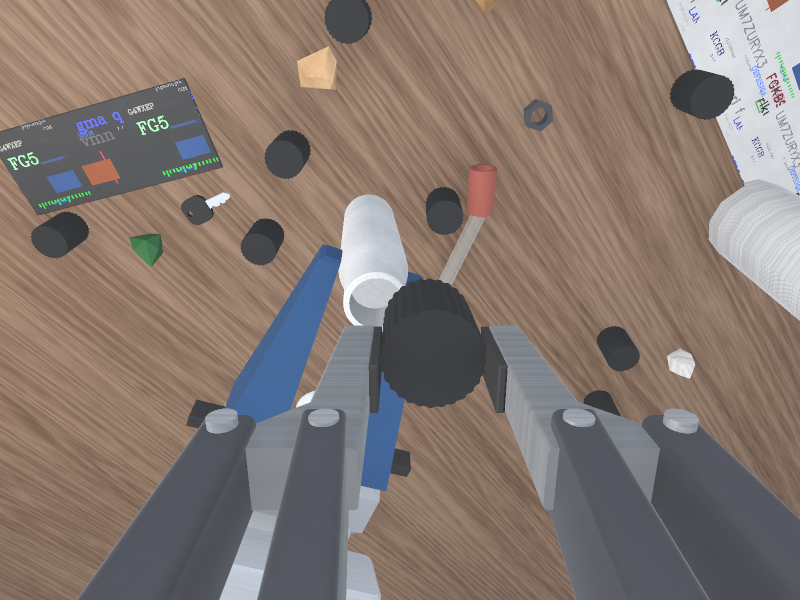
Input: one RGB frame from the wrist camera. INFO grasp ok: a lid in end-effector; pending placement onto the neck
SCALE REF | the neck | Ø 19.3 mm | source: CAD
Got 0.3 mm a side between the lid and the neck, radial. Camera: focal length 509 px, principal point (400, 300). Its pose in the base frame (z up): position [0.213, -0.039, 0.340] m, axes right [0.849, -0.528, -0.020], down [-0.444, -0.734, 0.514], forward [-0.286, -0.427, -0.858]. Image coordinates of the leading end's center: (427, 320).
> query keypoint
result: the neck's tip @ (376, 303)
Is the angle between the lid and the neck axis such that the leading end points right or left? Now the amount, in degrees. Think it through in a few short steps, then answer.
Leading end at (427, 320)
20 mm back along its center line: (431, 348)
If it were straight, that would be at (437, 355)
The difference has a component of 4.9 px left
At about 4.18 px/mm, that's 4.9 / 4.18 = 1.2 mm
Its tail end leans asin(1.2 / 20) = 3° that way, so its leading end points right
Answer: Right, 3°
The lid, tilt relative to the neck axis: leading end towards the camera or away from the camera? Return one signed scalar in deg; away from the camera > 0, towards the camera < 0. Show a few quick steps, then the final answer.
If it were straight, the lid would be seen about 26° from end-on
It's seen about 20° from end-on
Its tail end leans 26 - 20 = 6° towards the camera, so its leading end points away from the camera
Answer: +6
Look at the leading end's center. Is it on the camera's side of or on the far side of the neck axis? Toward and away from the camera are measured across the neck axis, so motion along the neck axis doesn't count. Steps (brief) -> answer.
Leading end at (427, 320), neck at (376, 303)
Gap along the axis ≈ 10.7 mm
Pushed straight on, it lands at (422, 305)
Its miss has a component of 10.8 px away from the camera
Scale that way ≈ 3.13 px/mm
Offset = 10.8 / 3.13 = 3.5 mm
Answer: Far side
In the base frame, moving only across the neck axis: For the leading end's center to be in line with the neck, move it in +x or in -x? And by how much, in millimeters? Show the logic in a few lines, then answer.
Move right ≈ -13.3 mm, along [0.92, -0.38, -0.12]
Move away from the camera ≈ -3.5 mm, along [-0.36, -0.92, 0.13]
x: -13.3 × 0.92 + -3.5 × -0.36 = -11.0 mm
Answer: -x, 11.0 mm
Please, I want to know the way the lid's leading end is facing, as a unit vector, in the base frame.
[-0.14, -0.19, -0.97]
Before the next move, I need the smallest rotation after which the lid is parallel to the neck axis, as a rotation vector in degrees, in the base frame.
[7, 1, -1]
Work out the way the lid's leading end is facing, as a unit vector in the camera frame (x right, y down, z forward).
[0.00, -0.29, 0.96]
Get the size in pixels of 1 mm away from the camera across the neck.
3.2
